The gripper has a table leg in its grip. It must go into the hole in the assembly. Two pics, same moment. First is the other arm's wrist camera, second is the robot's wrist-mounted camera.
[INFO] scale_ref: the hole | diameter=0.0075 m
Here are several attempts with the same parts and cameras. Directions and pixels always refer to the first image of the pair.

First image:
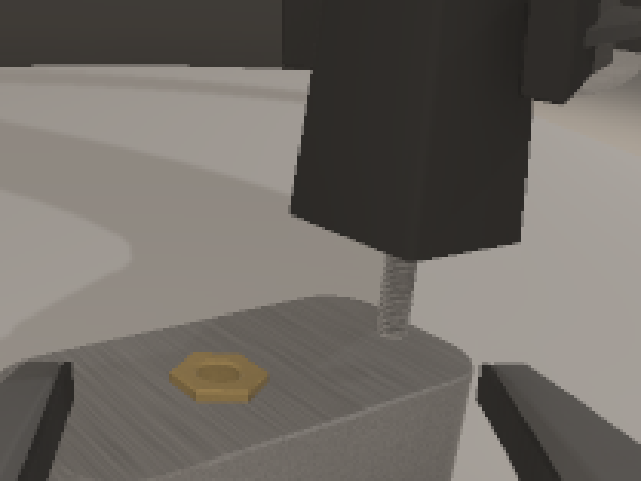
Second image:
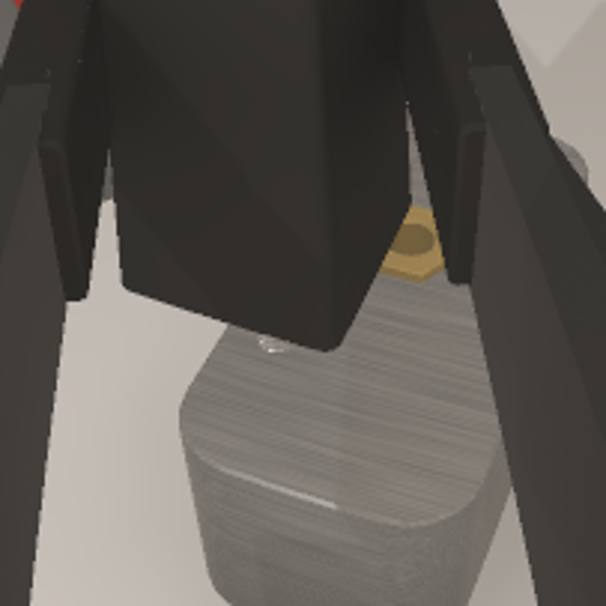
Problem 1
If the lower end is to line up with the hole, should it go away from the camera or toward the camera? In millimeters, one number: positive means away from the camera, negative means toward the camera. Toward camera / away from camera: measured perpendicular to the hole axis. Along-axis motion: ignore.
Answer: -13.7

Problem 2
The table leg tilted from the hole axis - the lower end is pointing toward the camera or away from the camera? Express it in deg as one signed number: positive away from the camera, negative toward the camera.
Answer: 0

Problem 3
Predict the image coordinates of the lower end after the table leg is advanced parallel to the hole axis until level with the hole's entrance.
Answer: (388, 355)

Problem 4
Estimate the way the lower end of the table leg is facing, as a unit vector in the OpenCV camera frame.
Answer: [-0.06, 0.90, 0.44]

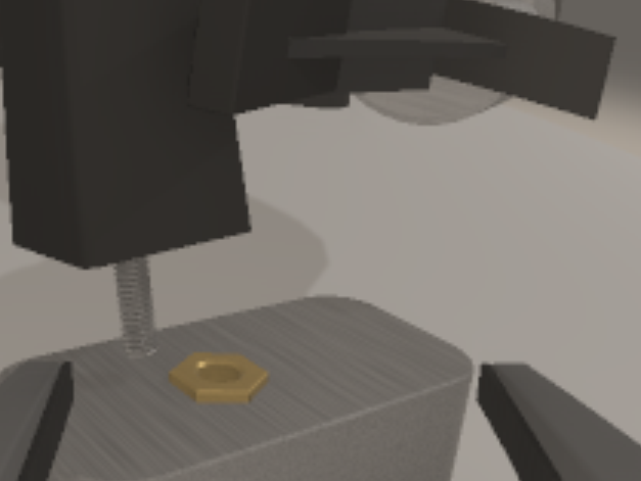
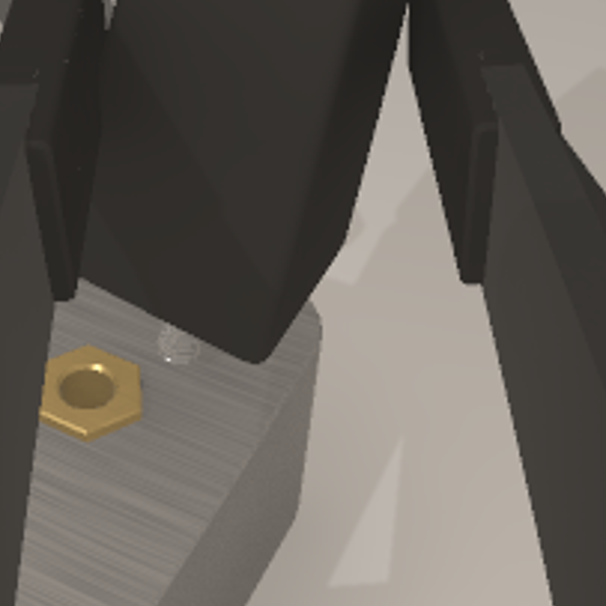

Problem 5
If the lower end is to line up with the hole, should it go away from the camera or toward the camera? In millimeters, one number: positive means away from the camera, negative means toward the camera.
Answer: -1.4

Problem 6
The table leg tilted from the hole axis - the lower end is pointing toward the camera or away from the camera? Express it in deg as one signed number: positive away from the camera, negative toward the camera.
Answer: -5

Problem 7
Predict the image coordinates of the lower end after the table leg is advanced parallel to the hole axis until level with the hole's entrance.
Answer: (141, 364)

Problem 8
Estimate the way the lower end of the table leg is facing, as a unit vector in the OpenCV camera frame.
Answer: [0.08, 0.93, 0.36]

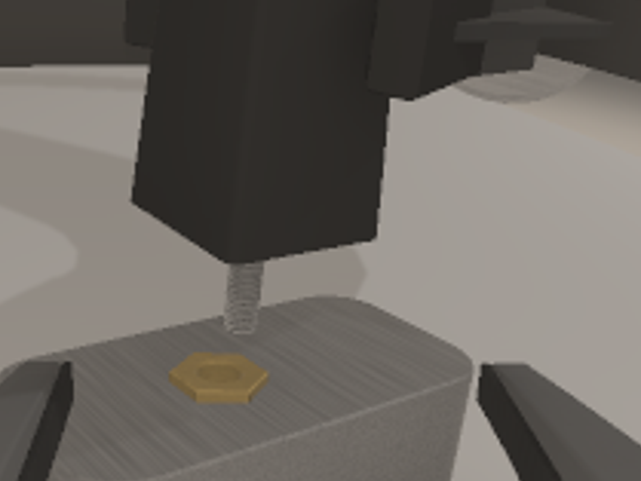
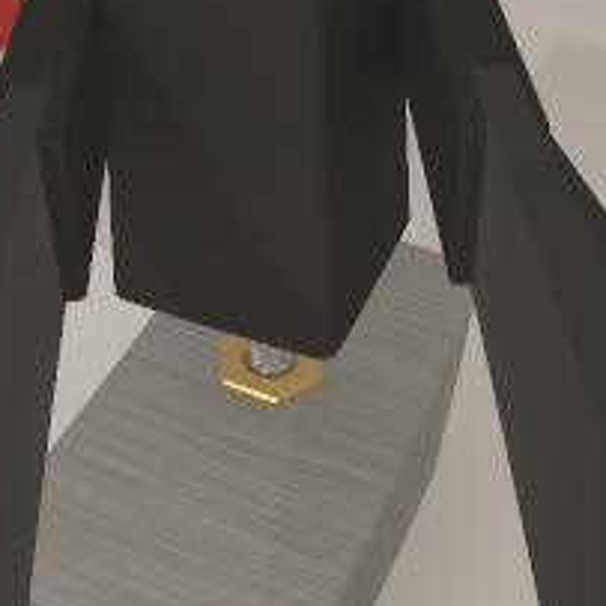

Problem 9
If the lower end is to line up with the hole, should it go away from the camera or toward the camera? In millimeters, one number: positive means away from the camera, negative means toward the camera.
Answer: -5.0

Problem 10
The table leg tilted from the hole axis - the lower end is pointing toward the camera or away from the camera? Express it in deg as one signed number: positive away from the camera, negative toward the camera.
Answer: 4

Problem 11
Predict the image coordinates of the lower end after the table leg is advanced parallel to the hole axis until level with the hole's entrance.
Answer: (237, 359)

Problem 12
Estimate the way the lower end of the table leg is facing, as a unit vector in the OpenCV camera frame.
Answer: [-0.10, 0.86, 0.51]

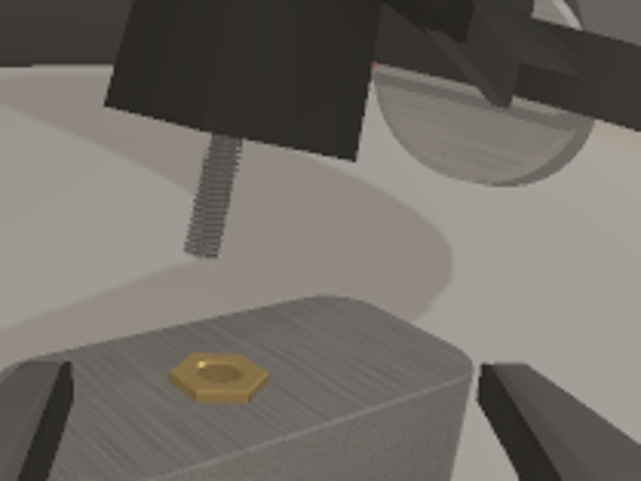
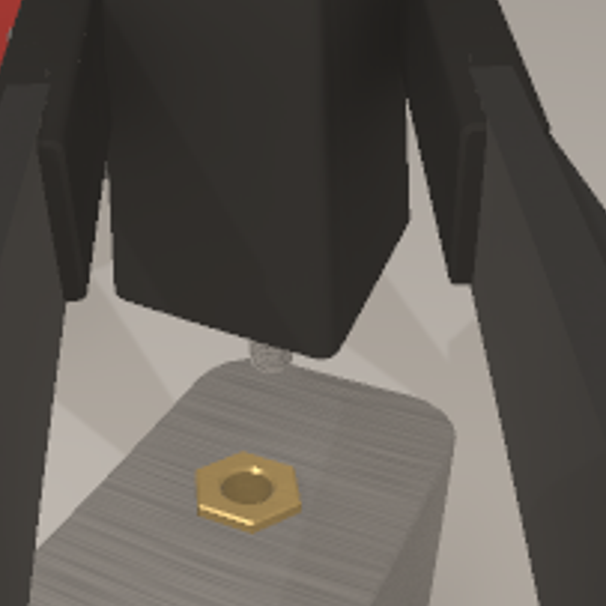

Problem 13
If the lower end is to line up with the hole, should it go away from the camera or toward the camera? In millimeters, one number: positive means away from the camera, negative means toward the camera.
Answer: 1.6

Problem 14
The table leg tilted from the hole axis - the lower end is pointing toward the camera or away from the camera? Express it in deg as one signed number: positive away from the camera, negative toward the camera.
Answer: -8

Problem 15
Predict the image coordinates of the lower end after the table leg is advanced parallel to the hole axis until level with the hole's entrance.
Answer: (194, 373)

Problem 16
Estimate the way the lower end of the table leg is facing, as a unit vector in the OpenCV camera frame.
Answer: [-0.22, 0.93, 0.30]
